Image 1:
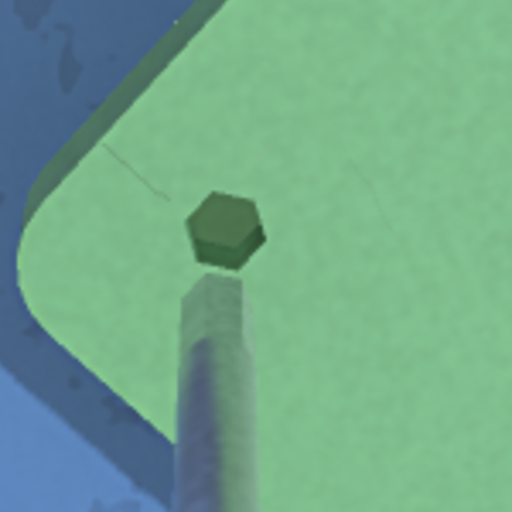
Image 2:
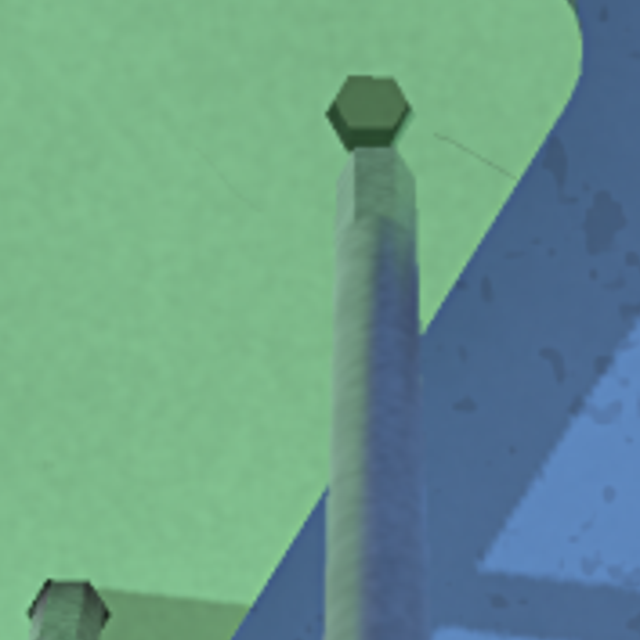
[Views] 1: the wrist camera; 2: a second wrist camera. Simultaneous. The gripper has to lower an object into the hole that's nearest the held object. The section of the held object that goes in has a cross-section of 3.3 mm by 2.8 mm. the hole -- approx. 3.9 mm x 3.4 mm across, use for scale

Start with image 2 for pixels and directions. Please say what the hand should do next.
It's lined up and straight, so push it straight in.
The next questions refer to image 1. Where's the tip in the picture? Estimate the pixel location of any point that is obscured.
[217, 305]
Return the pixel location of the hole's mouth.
[225, 231]
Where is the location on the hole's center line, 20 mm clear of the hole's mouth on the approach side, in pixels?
[231, 364]
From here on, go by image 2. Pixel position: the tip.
[376, 178]
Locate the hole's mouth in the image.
[370, 114]
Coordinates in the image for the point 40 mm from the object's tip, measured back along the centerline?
[377, 553]
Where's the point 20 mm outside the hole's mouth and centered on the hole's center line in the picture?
[363, 257]
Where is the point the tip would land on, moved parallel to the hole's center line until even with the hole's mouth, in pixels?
[379, 106]
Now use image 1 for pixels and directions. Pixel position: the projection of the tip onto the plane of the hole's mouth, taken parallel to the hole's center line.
[215, 237]
